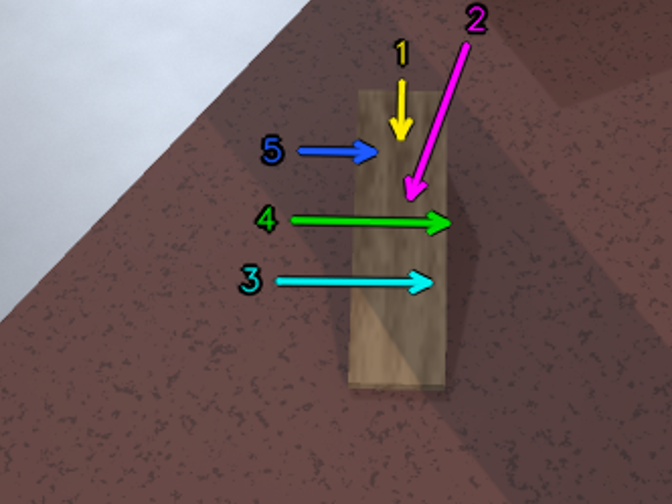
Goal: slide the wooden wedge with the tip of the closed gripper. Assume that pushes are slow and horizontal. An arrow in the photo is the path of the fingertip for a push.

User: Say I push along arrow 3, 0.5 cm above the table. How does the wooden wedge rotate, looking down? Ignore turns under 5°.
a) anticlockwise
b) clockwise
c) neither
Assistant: a

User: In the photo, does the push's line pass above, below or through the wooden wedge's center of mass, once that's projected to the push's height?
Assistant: Below it

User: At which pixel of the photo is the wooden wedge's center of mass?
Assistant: (400, 212)

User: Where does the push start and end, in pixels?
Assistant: From (278, 281) to (428, 282)
